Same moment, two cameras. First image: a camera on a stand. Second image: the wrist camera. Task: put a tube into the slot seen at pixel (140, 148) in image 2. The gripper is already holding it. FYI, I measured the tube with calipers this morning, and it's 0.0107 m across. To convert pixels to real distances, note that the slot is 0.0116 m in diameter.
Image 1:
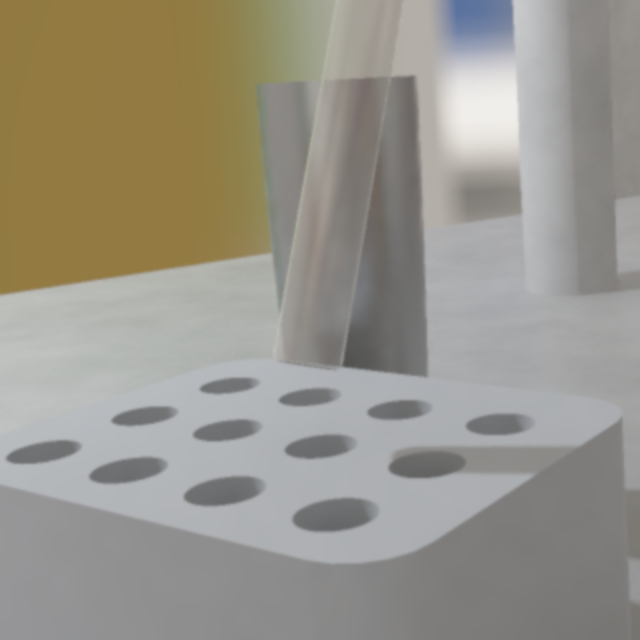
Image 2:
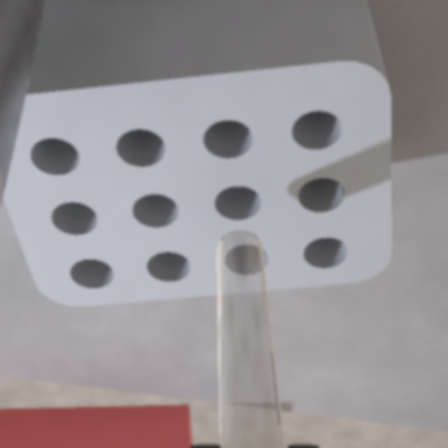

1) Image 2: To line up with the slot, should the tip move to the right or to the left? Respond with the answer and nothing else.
Left
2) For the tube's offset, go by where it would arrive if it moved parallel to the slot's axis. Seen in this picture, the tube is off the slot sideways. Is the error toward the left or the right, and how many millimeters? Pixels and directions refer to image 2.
Toward the right, 23.8 mm
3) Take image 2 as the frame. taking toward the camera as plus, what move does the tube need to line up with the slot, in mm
+18.8 mm
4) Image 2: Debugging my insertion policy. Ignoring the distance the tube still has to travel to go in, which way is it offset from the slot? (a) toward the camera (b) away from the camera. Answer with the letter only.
b
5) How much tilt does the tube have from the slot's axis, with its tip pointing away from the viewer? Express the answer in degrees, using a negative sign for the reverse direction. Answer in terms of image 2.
19
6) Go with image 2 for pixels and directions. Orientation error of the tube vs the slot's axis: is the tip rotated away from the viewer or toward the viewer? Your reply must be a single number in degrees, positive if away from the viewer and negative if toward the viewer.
19
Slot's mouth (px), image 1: [310, 396]
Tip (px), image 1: [306, 365]
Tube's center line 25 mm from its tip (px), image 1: [334, 207]
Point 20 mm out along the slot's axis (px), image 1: [302, 289]
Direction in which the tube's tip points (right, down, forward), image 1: [-0.15, 0.98, -0.13]
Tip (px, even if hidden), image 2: [239, 248]
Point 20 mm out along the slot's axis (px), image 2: [135, 207]
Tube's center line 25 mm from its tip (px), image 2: [243, 304]
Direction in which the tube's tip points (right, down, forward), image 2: [0.00, -0.36, 0.93]
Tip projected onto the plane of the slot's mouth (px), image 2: [238, 208]
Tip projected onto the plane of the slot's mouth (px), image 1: [313, 449]
